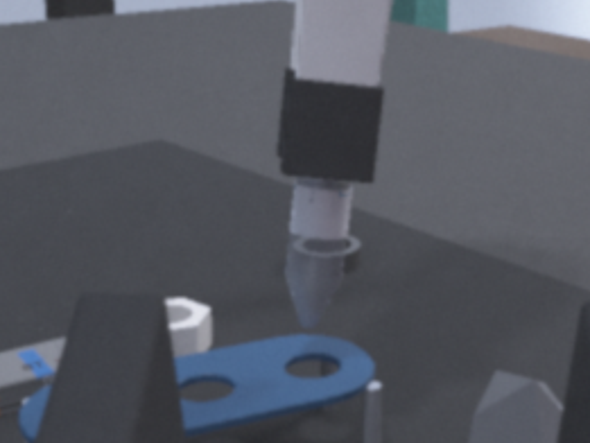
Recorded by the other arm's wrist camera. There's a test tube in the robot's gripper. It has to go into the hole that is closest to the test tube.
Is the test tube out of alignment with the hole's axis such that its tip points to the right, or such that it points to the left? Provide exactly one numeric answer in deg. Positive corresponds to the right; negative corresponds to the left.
-6.8
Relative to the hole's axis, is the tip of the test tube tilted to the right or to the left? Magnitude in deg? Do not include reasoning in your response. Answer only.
left, 6.8°
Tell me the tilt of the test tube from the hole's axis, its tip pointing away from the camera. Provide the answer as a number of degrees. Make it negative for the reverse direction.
-6.8
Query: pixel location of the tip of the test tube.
[308, 325]
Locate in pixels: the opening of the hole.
[312, 365]
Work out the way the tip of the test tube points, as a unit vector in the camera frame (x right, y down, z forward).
[-0.12, 0.98, 0.15]
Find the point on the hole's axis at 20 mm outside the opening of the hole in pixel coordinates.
[311, 301]
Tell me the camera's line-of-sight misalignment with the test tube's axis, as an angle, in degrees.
72.8°
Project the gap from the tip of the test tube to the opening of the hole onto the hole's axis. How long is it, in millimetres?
12.9 mm
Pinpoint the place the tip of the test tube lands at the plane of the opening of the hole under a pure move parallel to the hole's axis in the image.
[308, 366]
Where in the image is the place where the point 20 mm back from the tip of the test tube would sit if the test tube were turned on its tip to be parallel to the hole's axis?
[307, 260]
